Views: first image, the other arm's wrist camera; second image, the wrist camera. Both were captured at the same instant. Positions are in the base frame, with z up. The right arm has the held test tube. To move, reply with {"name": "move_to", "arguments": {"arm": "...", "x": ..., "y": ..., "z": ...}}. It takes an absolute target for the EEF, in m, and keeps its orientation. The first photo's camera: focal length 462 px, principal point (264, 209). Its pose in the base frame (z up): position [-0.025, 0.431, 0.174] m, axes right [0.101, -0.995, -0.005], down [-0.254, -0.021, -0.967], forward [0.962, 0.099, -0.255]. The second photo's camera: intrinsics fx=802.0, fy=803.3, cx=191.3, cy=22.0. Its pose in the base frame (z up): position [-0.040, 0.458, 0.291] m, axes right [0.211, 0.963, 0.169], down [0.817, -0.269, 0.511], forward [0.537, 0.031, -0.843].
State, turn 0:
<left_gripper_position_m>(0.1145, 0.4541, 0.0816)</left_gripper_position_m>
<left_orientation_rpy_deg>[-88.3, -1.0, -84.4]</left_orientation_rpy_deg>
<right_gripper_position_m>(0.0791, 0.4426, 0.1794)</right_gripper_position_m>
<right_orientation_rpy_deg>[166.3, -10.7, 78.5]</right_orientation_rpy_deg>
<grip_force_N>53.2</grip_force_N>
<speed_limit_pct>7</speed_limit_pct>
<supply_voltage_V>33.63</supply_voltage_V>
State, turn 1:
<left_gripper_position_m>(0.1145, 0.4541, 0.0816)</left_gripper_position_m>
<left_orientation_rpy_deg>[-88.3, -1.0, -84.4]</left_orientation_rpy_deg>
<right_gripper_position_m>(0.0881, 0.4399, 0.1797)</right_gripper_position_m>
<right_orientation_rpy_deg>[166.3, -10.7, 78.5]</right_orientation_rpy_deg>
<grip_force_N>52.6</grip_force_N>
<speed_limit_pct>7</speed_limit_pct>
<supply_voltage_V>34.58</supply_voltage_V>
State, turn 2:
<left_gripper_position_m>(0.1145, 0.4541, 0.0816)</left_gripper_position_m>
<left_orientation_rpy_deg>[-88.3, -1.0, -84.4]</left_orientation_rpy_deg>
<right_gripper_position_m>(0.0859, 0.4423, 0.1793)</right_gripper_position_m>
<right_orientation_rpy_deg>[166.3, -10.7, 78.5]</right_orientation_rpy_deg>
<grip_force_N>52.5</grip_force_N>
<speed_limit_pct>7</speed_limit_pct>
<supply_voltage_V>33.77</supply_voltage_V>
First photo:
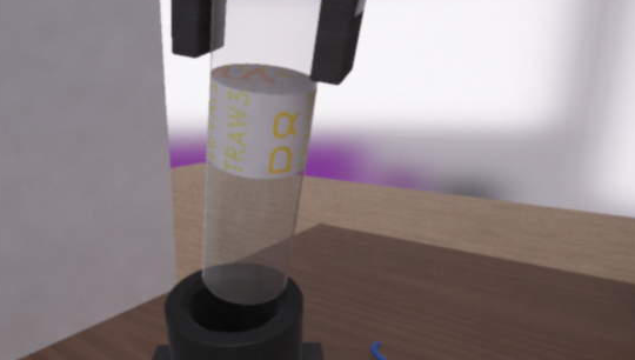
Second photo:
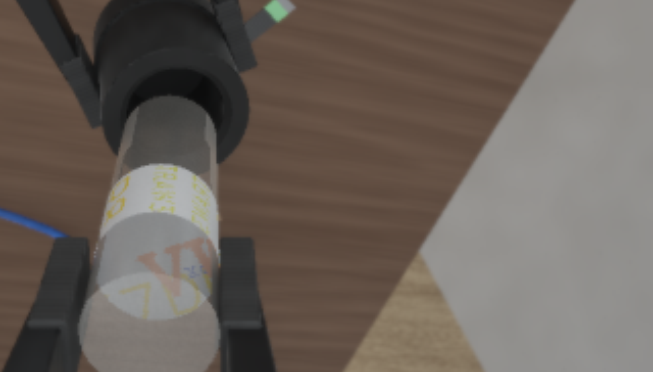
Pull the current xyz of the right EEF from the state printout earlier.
(0.0859, 0.4423, 0.1793)

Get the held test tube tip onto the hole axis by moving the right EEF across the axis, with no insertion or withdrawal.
{"name": "move_to", "arguments": {"arm": "right", "x": 0.0836, "y": 0.4456, "z": 0.1789}}
